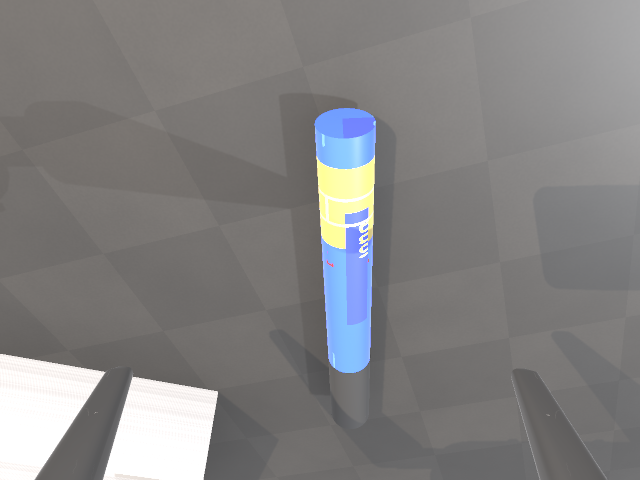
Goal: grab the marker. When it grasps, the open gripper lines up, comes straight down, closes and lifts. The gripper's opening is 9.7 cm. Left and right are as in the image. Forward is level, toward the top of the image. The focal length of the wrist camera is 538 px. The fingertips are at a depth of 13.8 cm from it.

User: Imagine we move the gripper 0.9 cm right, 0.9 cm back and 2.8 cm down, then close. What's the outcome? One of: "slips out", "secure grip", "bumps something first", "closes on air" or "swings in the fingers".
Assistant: closes on air
